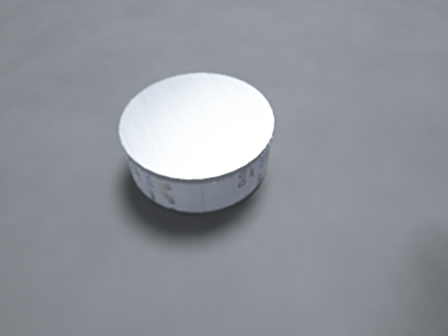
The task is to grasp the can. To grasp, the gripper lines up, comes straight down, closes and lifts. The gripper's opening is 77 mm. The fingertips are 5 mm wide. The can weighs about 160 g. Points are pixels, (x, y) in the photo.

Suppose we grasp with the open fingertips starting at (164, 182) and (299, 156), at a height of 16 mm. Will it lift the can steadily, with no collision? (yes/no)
no
